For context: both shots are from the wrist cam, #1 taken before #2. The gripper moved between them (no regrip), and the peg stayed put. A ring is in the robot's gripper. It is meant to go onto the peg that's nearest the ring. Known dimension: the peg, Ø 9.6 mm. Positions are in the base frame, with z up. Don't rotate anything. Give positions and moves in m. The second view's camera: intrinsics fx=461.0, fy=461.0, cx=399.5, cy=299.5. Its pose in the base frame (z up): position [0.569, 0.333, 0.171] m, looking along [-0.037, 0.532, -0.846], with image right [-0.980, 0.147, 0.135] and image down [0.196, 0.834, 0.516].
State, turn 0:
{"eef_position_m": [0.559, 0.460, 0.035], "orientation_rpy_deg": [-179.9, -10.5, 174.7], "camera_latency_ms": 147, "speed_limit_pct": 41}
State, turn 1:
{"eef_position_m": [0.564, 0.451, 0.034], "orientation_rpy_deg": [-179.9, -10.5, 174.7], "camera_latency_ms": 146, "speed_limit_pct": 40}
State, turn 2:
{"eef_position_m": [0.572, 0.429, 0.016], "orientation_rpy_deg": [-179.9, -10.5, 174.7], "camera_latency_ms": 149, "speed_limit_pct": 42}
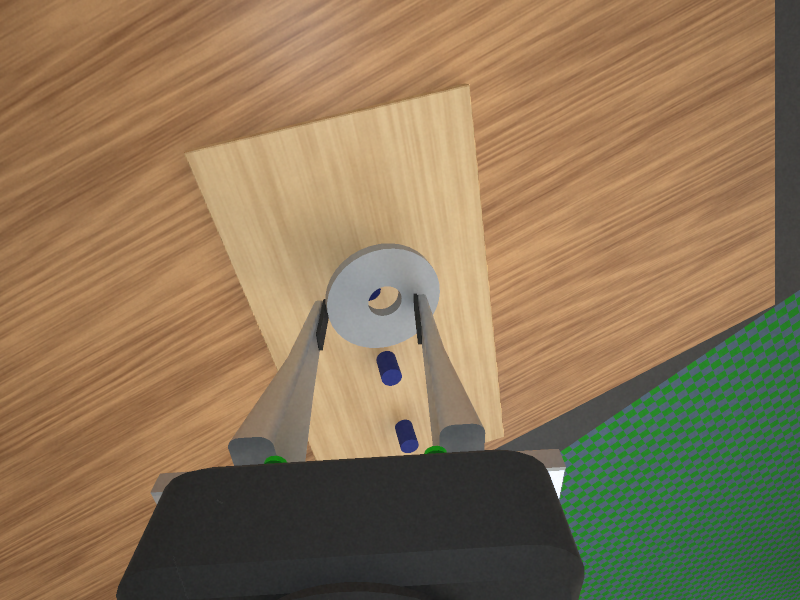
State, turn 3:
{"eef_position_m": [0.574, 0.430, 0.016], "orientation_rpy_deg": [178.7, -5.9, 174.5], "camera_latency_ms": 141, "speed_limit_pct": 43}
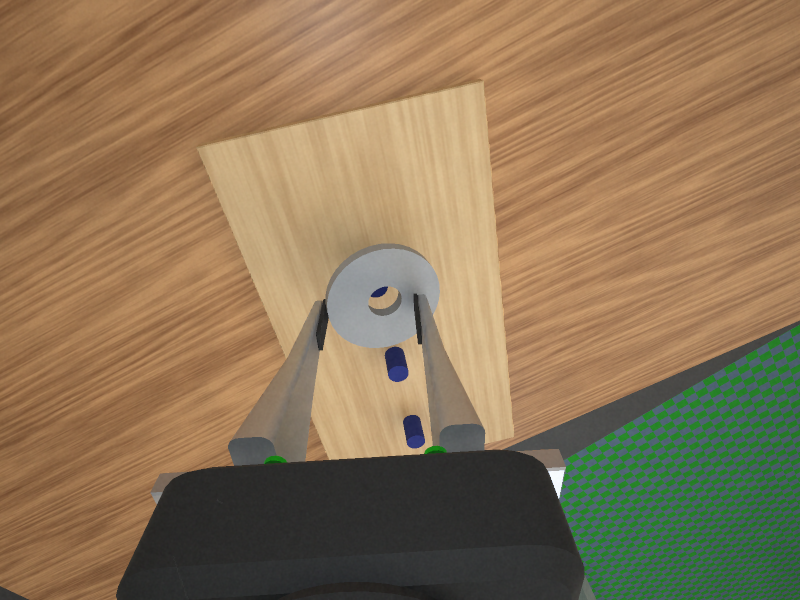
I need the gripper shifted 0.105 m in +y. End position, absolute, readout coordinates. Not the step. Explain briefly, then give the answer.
Now at [0.574, 0.430, 0.016]
Move by [0.000, 0.105, 0.000]
x: 0.574 + 0.000 = 0.574
y: 0.430 + 0.105 = 0.535
z: 0.016 + 0.000 = 0.016
=> [0.574, 0.535, 0.016]
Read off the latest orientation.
[178.7, -5.9, 174.5]
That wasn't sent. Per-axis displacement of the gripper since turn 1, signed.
[0.010, -0.021, -0.018]
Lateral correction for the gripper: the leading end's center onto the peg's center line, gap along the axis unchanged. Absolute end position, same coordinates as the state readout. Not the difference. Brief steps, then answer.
Now at [0.574, 0.430, 0.016]
Move by [0.002, 0.000, 0.000]
x: 0.574 + 0.002 = 0.576
y: 0.430 + 0.000 = 0.430
z: 0.016 + 0.000 = 0.016
=> [0.576, 0.430, 0.016]
